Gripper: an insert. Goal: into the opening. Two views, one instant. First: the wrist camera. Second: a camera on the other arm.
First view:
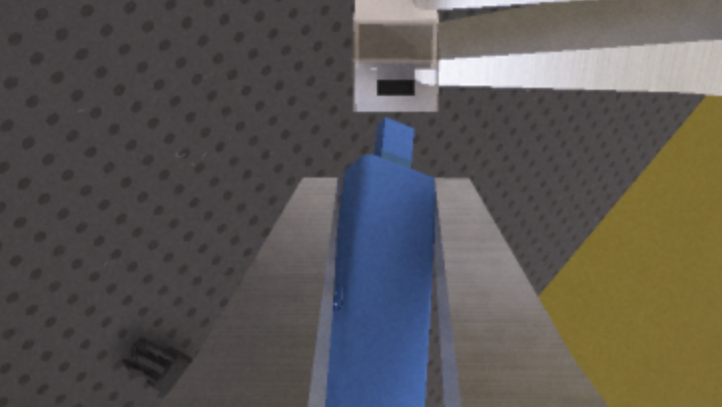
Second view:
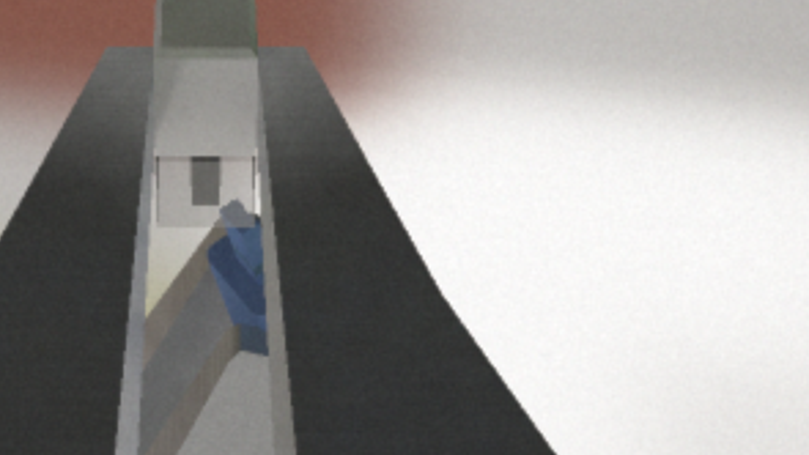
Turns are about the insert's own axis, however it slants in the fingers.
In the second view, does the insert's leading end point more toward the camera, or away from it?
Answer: toward

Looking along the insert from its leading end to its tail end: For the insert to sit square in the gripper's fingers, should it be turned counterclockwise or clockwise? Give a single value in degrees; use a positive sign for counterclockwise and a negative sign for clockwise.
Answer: -31

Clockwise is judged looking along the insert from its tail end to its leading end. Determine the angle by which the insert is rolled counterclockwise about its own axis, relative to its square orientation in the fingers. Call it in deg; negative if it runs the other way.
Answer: -31

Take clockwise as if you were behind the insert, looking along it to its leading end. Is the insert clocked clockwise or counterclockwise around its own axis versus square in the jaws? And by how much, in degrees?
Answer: clockwise, 31 deg
